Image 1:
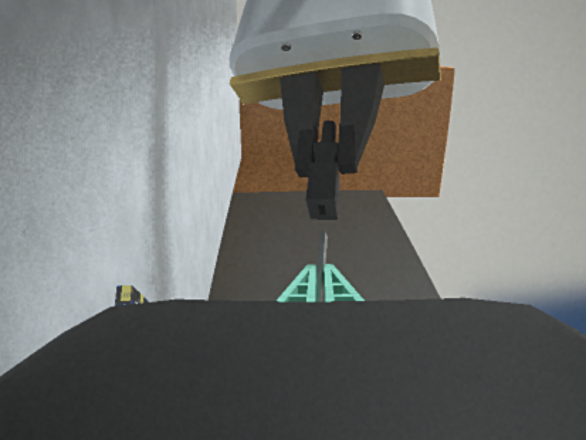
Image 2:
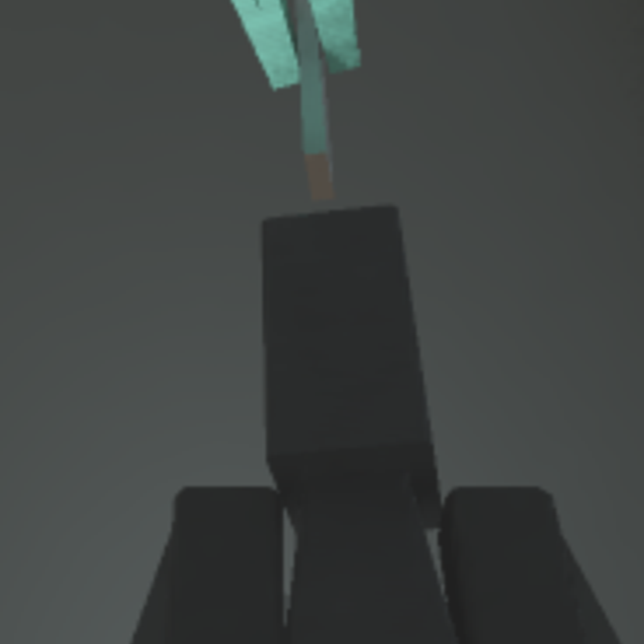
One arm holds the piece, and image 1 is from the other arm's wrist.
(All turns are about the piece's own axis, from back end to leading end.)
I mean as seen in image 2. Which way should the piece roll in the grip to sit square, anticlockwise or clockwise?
Clockwise

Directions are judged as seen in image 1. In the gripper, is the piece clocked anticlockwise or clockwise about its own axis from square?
Clockwise

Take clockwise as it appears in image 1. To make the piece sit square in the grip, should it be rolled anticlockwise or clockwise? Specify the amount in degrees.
Anticlockwise, 9°
